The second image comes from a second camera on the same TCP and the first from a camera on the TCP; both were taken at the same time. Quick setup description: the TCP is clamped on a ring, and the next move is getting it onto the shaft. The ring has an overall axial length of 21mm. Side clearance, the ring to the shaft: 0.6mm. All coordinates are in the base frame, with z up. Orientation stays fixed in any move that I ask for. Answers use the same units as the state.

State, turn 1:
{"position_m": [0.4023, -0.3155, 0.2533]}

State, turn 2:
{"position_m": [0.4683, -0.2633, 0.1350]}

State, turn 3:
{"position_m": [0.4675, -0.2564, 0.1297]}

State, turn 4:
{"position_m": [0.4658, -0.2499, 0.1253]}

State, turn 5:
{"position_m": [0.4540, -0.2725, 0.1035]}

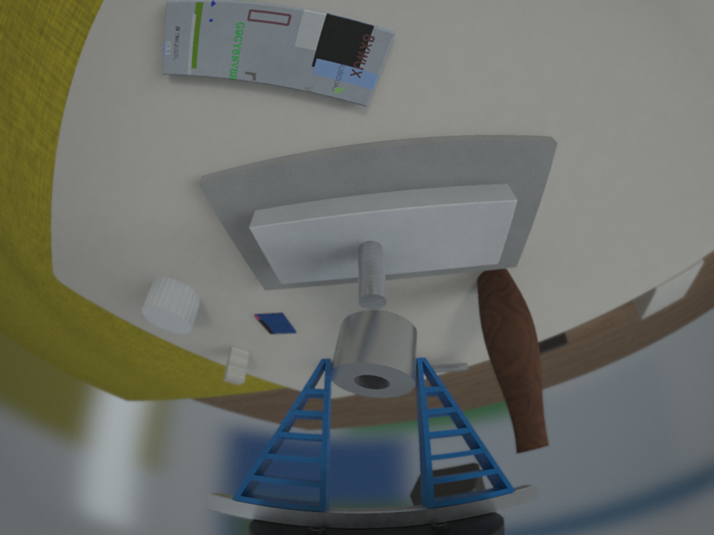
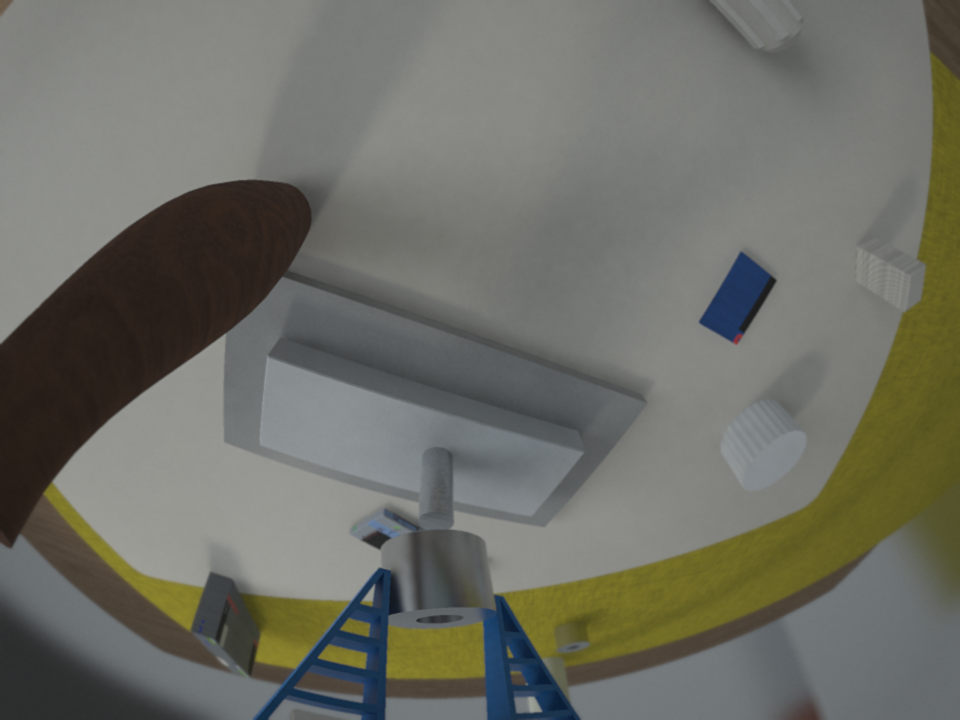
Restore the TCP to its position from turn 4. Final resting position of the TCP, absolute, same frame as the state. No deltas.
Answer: [0.4658, -0.2499, 0.1253]

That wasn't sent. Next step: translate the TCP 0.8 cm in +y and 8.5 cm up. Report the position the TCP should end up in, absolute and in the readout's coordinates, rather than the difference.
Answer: [0.4540, -0.2645, 0.1885]

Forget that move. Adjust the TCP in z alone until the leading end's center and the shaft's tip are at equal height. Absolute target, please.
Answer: [0.4540, -0.2725, 0.0914]
